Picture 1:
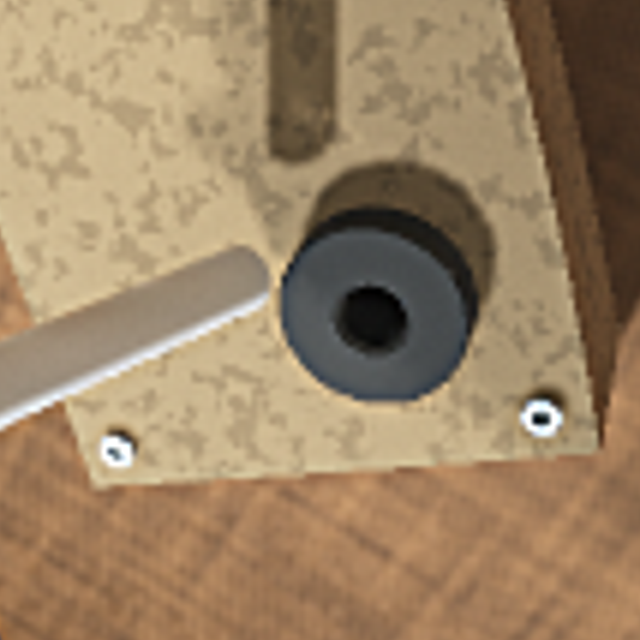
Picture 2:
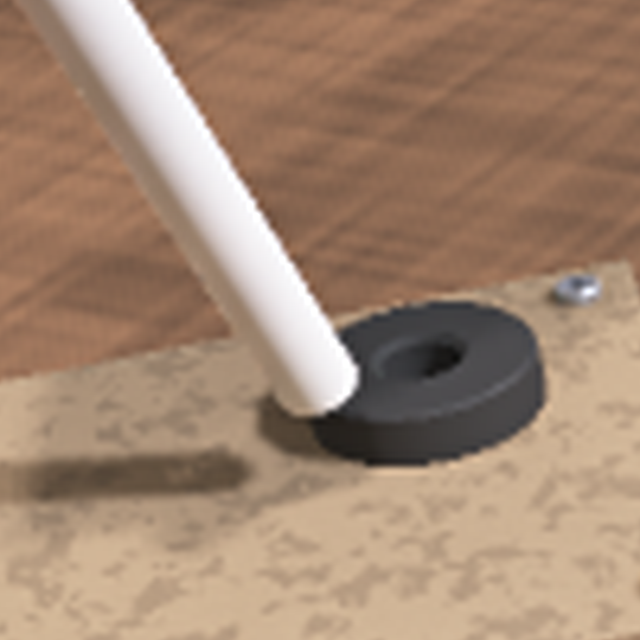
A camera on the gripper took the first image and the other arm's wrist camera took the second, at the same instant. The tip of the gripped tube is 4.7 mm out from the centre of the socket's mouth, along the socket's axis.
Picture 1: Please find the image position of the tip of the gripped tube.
(243, 277)

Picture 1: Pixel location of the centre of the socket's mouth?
(371, 319)

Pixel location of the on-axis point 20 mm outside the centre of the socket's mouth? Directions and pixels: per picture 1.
(321, 420)

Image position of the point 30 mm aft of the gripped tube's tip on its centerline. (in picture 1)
(42, 364)

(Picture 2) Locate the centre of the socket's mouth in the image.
(418, 356)

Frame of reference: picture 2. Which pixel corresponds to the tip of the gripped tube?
(317, 384)

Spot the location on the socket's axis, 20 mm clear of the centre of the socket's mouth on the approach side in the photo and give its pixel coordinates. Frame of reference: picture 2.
(366, 147)

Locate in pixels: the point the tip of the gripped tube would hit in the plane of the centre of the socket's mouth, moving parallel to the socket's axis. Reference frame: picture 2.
(330, 433)

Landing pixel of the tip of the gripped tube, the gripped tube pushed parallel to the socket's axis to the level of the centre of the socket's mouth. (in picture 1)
(257, 257)

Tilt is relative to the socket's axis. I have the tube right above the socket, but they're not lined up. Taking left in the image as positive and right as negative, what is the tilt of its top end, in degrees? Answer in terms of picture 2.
13°

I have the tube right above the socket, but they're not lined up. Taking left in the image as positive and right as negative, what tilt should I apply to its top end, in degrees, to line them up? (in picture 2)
-13°

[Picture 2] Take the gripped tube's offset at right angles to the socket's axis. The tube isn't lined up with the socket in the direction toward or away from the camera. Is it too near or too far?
Too near

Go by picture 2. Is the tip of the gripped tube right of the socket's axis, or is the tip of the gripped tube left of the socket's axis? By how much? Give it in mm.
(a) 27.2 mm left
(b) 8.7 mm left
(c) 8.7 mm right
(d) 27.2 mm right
b

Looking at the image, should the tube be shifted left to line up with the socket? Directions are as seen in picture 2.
No

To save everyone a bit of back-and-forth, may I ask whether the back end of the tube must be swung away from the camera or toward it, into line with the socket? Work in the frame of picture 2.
Away

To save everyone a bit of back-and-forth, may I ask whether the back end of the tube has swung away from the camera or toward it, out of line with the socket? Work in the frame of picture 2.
Toward

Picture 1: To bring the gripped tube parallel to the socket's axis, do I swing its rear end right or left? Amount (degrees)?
right, 19°

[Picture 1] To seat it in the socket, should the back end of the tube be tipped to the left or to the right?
right
